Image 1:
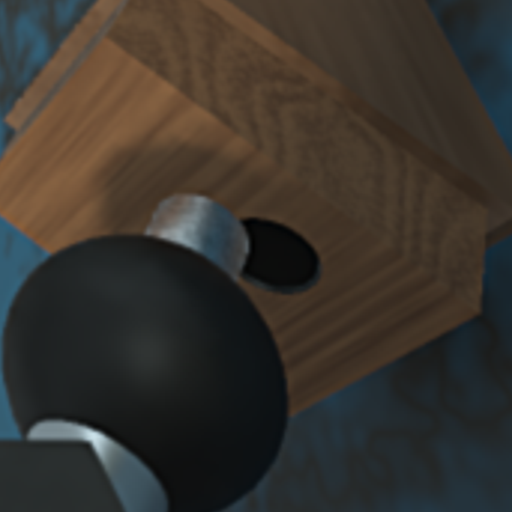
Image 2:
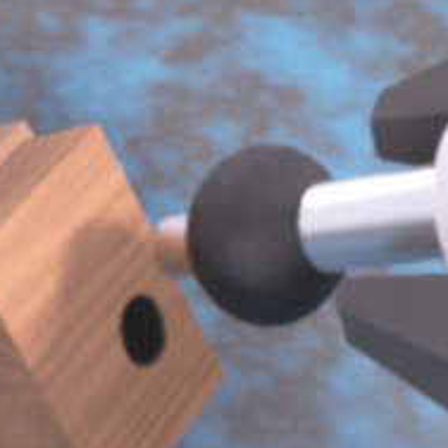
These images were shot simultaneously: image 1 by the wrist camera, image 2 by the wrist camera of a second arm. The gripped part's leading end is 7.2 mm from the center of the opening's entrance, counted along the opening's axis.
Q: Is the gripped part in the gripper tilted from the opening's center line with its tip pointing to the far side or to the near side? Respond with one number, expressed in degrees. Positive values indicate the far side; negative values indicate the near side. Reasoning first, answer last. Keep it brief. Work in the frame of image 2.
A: Tip at (173, 249)
30 mm back along its center line: (359, 223)
If it were straight, that would be at (364, 219)
The difference has a component of 5.8 px to the near side
At about 4.48 px/mm, that's 5.8 / 4.48 = 1.3 mm
Its rear end leans asin(1.3 / 30) = 2° that way, so its tip points to the far side
Answer: 2

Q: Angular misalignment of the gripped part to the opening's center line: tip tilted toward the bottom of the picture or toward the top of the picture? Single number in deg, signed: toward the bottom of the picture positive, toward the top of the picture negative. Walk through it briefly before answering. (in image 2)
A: Tip at (173, 249)
30 mm back along its center line: (359, 223)
If it were straight, that would be at (364, 219)
The difference has a component of 2.5 px toward the bottom of the picture
At about 8.2 px/mm, that's 2.5 / 8.2 = 0.3 mm
Its rear end leans asin(0.3 / 30) = 1° that way, so its tip points toward the top of the picture
Answer: -1

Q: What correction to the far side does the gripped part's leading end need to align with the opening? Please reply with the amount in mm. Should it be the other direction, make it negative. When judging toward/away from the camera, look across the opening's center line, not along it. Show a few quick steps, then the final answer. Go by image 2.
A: Image 2: tip at (173, 249), opening at (143, 331)
Image 1: tip at (202, 229), opening at (269, 256)
Let g be the gap along the axis, d the offset away from image 2's camera, and s the offset downward in image 2
s ≈ -10.5 mm
In image 2 it looks 5.2 mm out along the axis: 0.77 g + 0.63 d + 0.02 s = 5.2
In image 1 it looks -0.1 mm out along the axis: 0.75 g - 0.38 d + 0.54 s = -0.1
Solving: g = 7.3 mm, d = -0.3 mm
Answer: 0.3
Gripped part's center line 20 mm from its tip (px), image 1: (122, 413)
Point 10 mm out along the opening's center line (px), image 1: (245, 334)
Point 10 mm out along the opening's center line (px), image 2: (201, 324)
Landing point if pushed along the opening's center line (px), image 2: (132, 255)
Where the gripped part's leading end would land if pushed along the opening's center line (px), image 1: (222, 177)

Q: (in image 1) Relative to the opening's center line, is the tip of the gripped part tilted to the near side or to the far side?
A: Near side
